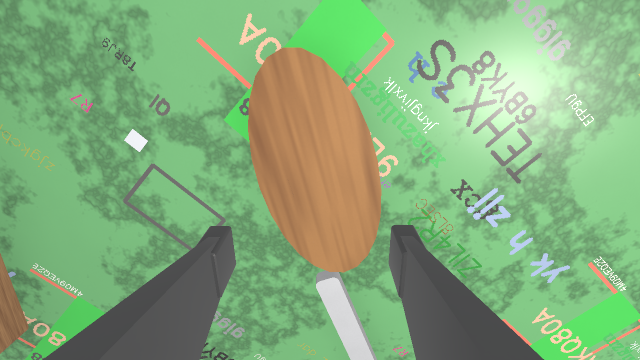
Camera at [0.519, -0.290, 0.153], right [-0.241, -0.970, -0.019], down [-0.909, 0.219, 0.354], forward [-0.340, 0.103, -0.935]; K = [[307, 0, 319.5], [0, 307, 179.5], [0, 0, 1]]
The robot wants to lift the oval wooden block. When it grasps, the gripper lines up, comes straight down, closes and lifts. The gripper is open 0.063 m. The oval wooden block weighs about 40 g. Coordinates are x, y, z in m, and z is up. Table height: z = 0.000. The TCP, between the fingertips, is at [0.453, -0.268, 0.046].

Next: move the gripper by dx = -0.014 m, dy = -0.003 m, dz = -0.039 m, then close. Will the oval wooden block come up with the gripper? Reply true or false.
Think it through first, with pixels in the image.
Open fingertips: [268, 227] and [385, 226]
Their height above the table: 0.008 m
Way in: clear.
The fingers overlap it by 0.005 m from their tips.
Width at the pads: 0.055 m
Once gripped, the pads press on it about 15° from head-on.
Weight: about 40 g
Center of mass: [317, 170], 0.031 m horizontally from the middle of where it's gripped
The pads can hold that.
Answer: true

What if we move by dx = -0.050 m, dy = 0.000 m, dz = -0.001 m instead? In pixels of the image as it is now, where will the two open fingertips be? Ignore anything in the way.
[271, 334] and [406, 334]

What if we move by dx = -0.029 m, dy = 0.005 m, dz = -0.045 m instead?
[264, 247] and [373, 246]
